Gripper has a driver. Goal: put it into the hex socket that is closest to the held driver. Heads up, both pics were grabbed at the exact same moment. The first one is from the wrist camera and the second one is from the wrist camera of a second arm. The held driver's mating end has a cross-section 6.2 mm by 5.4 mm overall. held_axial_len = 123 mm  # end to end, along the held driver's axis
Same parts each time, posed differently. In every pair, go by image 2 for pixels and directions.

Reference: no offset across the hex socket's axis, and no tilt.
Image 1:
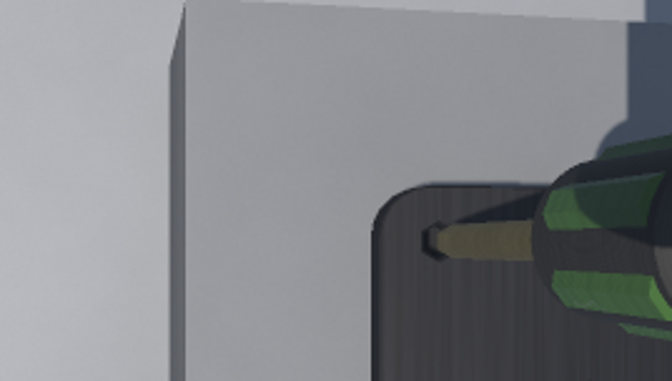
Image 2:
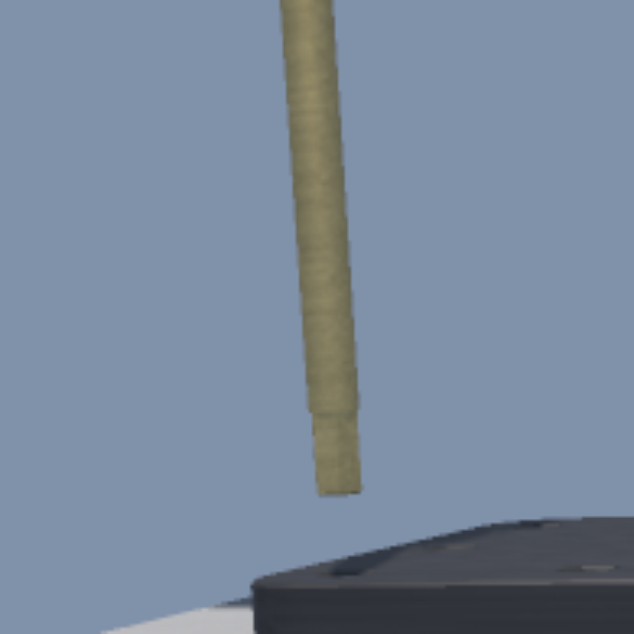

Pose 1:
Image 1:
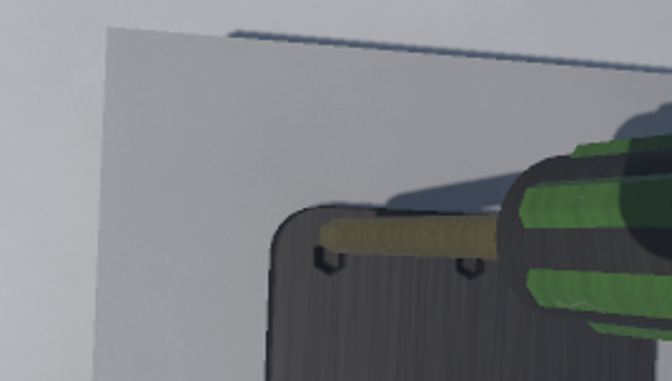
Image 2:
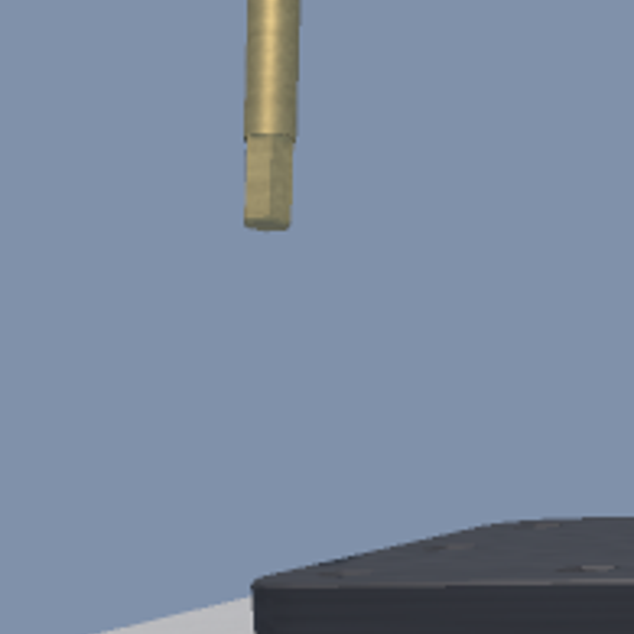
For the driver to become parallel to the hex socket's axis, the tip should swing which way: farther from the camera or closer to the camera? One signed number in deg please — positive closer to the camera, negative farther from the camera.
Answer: -11
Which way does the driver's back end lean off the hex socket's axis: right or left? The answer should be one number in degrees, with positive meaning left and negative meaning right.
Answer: -6
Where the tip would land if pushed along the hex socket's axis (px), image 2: (292, 579)
